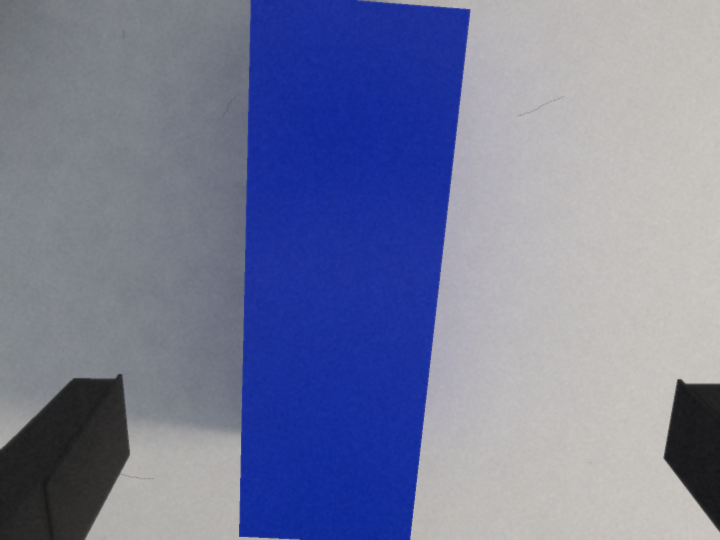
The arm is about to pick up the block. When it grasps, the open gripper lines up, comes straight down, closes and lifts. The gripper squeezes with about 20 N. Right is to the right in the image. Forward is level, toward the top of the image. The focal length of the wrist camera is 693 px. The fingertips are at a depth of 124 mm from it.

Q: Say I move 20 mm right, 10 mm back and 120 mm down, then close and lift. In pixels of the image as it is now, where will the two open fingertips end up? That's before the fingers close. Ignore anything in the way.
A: (293, 262) and (571, 266)

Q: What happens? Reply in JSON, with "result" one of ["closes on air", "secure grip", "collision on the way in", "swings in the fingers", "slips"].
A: {"result": "collision on the way in"}

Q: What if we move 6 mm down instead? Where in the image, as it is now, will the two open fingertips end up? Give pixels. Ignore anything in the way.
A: (136, 398) and (656, 403)

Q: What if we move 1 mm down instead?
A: (126, 411) and (664, 415)
